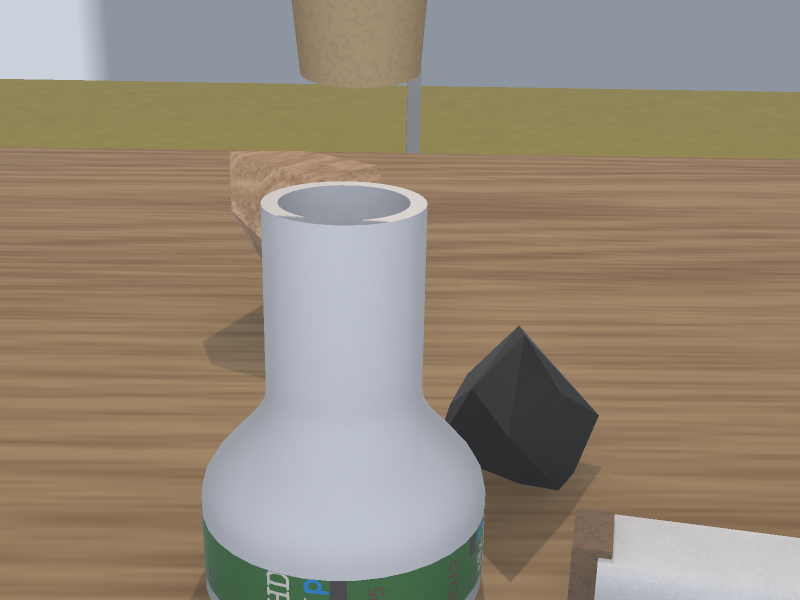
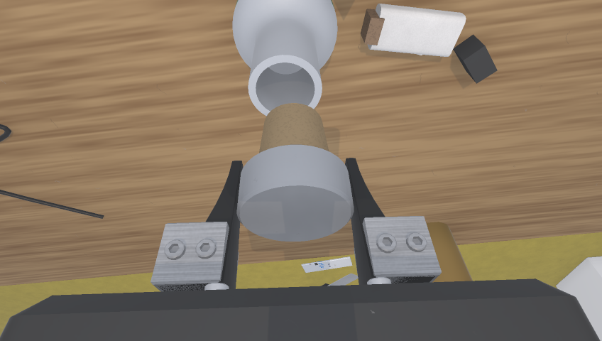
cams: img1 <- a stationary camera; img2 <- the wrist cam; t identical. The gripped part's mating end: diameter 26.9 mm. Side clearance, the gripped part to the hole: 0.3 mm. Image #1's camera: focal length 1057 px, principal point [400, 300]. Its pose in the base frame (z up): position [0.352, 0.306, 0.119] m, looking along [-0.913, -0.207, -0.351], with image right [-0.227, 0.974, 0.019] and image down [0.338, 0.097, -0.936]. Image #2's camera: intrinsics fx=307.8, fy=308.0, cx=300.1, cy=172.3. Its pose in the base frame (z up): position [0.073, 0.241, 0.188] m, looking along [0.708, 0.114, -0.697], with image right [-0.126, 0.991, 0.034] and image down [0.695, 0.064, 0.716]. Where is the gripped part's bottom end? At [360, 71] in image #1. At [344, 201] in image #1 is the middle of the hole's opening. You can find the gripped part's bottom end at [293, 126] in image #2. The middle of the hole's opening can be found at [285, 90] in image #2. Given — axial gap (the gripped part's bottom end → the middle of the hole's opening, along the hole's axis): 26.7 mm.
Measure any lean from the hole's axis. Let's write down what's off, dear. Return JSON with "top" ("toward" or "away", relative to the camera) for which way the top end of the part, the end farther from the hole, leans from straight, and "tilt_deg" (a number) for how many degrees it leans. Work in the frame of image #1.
{"top": "toward", "tilt_deg": 6}

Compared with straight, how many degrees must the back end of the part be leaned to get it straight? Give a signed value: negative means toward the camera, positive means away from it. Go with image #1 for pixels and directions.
+6°
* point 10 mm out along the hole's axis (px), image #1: [344, 154]
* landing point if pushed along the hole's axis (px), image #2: [292, 91]
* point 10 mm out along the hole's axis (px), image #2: [285, 102]
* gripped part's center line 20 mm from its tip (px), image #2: [294, 164]

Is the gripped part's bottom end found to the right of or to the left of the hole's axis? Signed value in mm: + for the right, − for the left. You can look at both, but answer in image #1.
3.1

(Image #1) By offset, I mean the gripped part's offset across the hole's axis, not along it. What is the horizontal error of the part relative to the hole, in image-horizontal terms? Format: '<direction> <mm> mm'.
right 3.1 mm

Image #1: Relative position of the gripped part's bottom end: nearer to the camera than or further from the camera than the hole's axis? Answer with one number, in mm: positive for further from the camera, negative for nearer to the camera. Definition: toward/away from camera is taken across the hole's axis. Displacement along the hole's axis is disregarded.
-0.8
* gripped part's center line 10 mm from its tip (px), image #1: [359, 20]
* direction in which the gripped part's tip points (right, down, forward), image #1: [-0.01, 0.89, 0.45]
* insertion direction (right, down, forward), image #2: [-0.03, -0.72, 0.70]
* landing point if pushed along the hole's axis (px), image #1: [359, 202]

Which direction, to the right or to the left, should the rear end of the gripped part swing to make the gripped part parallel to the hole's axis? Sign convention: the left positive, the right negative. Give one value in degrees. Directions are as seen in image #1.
-1
